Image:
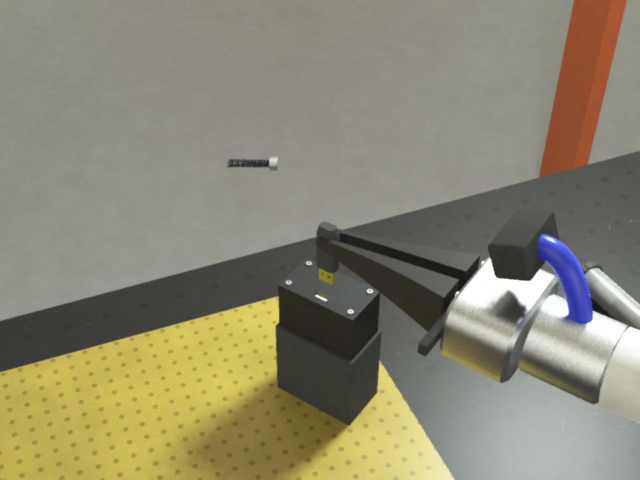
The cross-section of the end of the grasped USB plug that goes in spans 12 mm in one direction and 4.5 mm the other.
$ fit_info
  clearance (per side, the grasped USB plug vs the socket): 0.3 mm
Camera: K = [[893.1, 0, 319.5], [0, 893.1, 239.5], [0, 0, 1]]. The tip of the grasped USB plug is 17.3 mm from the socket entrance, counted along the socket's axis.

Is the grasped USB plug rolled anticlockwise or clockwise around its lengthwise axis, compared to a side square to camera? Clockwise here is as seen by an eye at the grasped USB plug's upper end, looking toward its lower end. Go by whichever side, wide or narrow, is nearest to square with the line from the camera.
Clockwise

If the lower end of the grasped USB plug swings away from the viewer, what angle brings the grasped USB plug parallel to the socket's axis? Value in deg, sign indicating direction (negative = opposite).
1

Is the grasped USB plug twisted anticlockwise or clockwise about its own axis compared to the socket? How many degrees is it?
0°

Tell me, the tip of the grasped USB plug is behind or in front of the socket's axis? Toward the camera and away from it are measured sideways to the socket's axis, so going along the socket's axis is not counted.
In front

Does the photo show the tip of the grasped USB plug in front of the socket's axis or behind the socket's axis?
In front

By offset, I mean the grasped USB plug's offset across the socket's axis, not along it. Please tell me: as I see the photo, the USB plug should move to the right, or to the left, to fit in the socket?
To the left

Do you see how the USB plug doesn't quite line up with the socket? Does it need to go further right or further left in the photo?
It needs to go further left.

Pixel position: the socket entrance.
(321,296)

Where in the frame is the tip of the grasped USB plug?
(327,280)

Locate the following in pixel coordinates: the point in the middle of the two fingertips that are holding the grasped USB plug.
(321,236)

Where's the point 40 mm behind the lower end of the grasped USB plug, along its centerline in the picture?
(327,235)

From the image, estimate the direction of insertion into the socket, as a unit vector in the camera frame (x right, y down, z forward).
[-0.01, 0.77, 0.63]

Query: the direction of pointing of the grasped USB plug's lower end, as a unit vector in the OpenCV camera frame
[0.00, 0.79, 0.62]

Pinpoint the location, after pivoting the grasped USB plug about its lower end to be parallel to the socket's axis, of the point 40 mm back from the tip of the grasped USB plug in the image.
(328,236)

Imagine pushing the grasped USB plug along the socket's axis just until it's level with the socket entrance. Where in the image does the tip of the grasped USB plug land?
(327,298)
